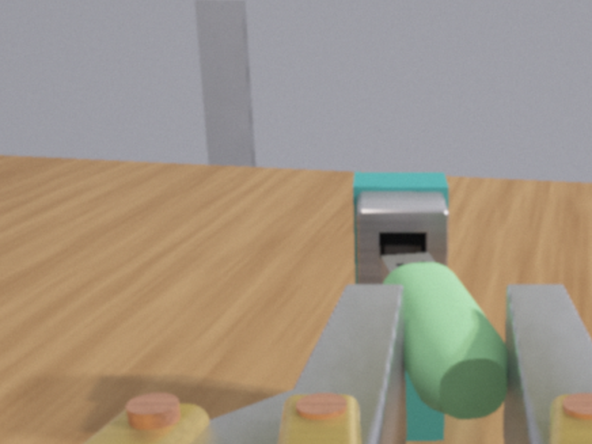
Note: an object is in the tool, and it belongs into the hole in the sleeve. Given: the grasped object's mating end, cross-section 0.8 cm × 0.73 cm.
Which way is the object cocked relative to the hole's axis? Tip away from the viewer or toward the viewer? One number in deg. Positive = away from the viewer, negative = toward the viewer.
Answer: -1
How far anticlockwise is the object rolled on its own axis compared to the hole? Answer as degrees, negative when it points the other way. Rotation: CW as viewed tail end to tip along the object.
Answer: 1
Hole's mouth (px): (403, 253)
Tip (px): (405, 275)
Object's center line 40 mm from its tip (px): (462, 371)
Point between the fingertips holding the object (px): (454, 363)
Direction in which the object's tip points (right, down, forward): [-0.23, -0.41, 0.88]
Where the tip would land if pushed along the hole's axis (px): (403, 252)
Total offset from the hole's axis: 0 mm
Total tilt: 9°
